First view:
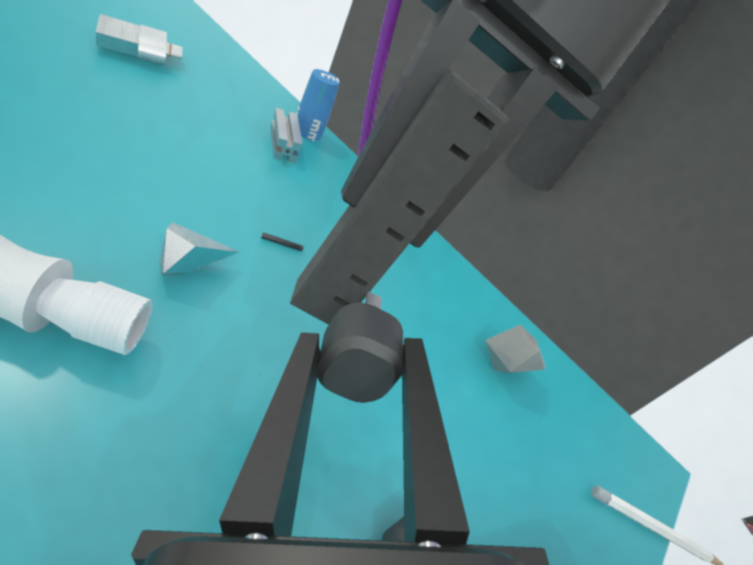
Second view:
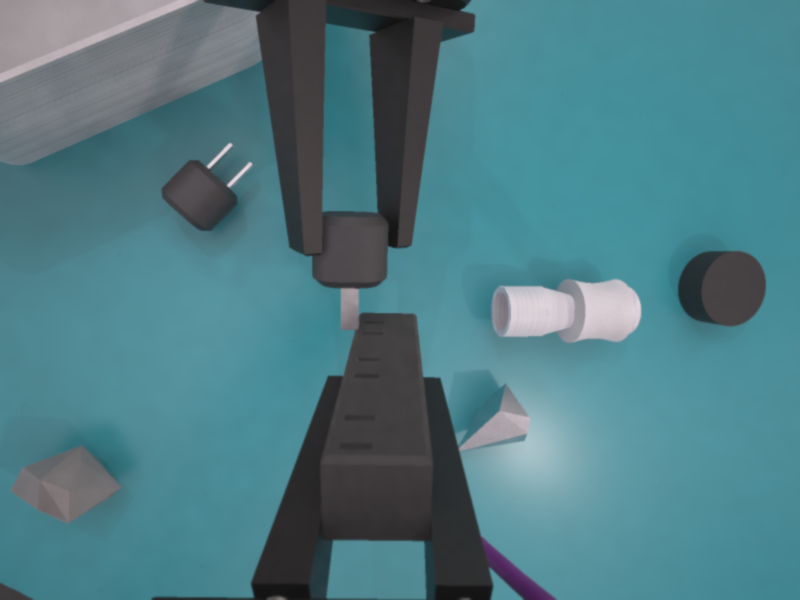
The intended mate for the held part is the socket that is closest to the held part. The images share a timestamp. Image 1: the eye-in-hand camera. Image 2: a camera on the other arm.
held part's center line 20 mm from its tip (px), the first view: (363,336)
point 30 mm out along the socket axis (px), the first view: (344,337)
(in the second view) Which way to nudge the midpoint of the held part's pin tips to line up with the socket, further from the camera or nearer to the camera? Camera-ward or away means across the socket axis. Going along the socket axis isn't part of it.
nearer
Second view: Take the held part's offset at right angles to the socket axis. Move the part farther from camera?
No
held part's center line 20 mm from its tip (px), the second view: (350,273)
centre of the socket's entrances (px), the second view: (373,327)
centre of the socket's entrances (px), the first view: (350,291)
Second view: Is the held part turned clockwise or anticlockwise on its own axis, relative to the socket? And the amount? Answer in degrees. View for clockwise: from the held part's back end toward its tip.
4.1° anticlockwise
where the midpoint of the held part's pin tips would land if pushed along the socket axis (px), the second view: (350,325)
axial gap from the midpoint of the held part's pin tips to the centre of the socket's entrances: 0.5 mm
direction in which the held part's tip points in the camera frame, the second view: [-0.03, 0.96, 0.27]
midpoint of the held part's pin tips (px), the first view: (366,306)
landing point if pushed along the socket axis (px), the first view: (366,305)
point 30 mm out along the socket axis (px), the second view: (374,249)
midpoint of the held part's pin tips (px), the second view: (350,324)
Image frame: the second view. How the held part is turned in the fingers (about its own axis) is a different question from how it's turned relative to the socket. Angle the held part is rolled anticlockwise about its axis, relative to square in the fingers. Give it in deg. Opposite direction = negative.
-27.8
